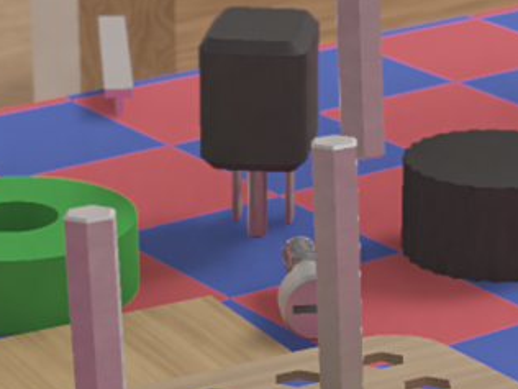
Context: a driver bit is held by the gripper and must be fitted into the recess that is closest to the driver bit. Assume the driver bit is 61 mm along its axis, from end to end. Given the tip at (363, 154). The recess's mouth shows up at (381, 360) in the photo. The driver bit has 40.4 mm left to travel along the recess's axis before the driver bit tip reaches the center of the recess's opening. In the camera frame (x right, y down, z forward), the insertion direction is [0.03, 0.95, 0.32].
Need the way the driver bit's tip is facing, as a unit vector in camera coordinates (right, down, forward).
[0.04, 0.95, 0.31]

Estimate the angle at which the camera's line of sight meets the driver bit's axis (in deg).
76

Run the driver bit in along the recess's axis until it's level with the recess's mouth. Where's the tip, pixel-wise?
(368, 356)

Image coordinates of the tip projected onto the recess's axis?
(375, 157)

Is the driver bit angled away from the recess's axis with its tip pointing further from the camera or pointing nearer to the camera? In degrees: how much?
0°

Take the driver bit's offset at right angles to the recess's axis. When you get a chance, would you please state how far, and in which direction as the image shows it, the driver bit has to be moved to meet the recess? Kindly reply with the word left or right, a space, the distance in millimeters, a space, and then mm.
right 2 mm

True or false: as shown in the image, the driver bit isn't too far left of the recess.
False

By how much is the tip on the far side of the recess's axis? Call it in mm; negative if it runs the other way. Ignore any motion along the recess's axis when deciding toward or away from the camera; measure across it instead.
3

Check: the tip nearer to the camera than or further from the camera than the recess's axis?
Further

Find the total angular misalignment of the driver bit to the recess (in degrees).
1
